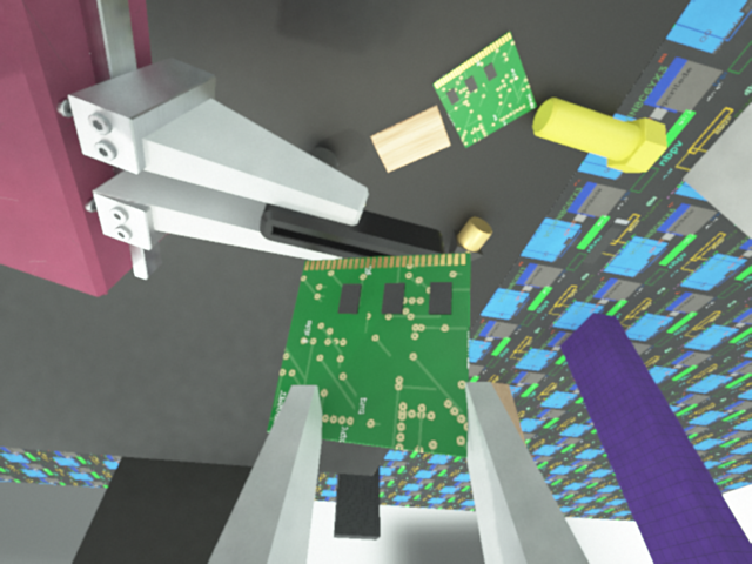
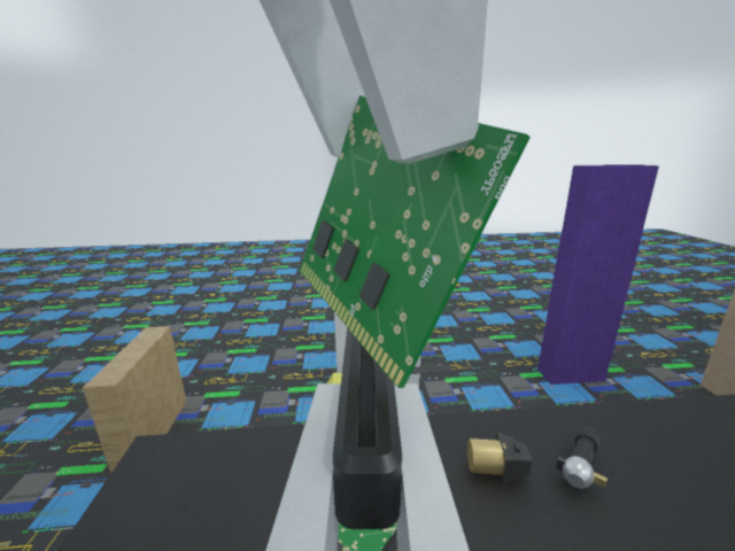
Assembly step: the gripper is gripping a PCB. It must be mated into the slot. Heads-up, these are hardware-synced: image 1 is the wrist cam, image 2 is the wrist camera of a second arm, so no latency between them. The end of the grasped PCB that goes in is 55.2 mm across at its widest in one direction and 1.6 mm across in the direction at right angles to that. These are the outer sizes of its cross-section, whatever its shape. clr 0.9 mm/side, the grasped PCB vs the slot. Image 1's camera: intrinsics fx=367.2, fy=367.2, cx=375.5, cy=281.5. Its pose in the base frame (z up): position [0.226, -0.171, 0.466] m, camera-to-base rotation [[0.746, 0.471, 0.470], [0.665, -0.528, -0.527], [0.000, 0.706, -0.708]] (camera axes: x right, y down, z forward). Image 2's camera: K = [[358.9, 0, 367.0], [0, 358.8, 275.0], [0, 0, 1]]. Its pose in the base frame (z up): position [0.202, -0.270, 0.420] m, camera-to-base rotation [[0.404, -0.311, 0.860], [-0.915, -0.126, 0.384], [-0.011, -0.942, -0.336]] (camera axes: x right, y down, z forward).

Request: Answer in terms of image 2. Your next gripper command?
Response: Tilt the PCB's back end 21 deg left, pivoting on its leading end. Roll it 34 deg clockwise, as seen from its back end. Move the PCB 7 mm right and 8 mm toward the camera. Then guide it straight in.
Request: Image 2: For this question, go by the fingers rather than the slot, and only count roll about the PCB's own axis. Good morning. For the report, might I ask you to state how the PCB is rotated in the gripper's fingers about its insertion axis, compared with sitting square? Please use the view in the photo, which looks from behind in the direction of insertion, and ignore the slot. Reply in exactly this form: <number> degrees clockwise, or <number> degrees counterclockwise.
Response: 15 degrees counterclockwise
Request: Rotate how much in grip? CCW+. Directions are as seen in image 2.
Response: -15°
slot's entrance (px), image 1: [355, 250]
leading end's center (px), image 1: [382, 257]
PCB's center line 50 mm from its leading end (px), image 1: [361, 422]
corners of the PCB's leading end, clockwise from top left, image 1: [307, 259], [467, 252], [468, 255], [309, 261]
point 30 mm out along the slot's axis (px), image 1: [351, 318]
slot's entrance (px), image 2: [367, 360]
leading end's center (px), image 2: [341, 318]
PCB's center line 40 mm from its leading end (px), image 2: [398, 176]
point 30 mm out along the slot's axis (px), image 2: [366, 249]
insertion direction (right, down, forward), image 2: [0.00, 0.94, 0.33]
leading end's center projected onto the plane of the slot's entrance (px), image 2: [341, 345]
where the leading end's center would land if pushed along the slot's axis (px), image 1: [382, 240]
